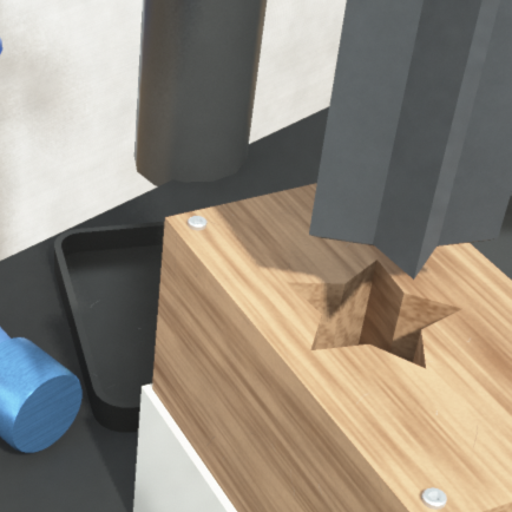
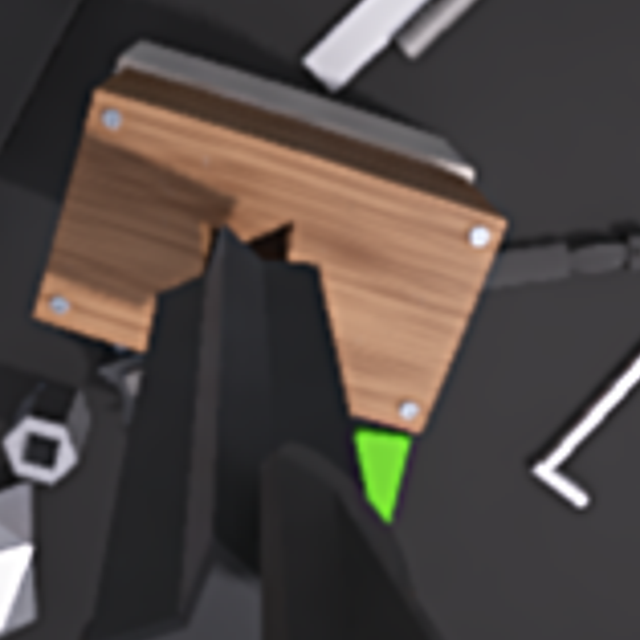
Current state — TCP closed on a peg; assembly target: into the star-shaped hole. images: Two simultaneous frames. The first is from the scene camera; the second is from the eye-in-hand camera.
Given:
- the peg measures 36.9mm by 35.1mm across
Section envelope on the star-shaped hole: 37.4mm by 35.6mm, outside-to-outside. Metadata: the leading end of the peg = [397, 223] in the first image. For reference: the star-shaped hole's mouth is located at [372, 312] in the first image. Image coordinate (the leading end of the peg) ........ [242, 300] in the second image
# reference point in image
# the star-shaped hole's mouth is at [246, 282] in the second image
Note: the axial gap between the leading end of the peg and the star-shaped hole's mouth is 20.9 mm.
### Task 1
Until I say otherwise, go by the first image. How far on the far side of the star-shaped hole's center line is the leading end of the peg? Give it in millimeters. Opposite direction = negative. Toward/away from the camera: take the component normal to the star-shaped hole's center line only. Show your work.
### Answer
The first image: tip at [397, 223], star-shaped hole at [372, 312]
The second image: tip at [242, 300], star-shaped hole at [246, 282]
Let g be the gap along the axis, d the offset away from the first image's camera, and s the offset to the right in the first image
s ≈ 0.9 mm
In the first image it looks 18.4 mm out along the axis: 0.8 g + 0.6 d = 18.4
In the second image it looks 3.9 mm out along the axis: 0.31 g - 0.79 d - 0.53 s = 3.9
Solving: g = 21.0 mm, d = 2.7 mm
Answer: +2.7

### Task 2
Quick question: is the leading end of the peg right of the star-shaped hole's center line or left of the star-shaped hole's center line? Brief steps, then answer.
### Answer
Tip at [397, 223], star-shaped hole at [372, 312]
Gap along the axis ≈ 20.9 mm
Pushed straight in, it lands at [378, 305]
Its miss has a component of 4.6 px right
Scale that way ≈ 4.84 px/mm
Offset = 4.6 / 4.84 = 1.0 mm
Answer: right

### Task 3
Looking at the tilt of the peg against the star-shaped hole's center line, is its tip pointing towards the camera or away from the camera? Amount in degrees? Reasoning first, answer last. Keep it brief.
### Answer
Tip at [397, 223]
30 mm back along its center line: [427, 89]
If it were straight, that would be at [428, 86]
The difference has a component of 3.6 px towards the camera
At about 2.54 px/mm, that's 3.6 / 2.54 = 1.4 mm
Its tail end leans asin(1.4 / 30) = 3° that way, so its tip points away from the camera
Answer: away, 3°

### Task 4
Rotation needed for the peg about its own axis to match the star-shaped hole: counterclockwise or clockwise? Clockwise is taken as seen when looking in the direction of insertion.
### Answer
counterclockwise

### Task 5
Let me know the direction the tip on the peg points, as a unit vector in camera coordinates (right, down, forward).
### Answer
[0.00, 0.71, 0.71]

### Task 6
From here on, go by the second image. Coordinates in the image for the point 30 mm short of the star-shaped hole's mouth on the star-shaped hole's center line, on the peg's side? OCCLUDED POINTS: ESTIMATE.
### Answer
[244, 326]

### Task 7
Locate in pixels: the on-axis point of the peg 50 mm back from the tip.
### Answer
[243, 402]

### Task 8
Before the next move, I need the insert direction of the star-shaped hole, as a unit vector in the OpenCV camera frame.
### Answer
[0.02, -0.32, 0.95]

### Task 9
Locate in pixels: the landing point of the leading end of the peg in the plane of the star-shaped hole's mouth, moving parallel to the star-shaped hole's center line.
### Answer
[243, 272]

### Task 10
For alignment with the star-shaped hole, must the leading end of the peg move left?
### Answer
no
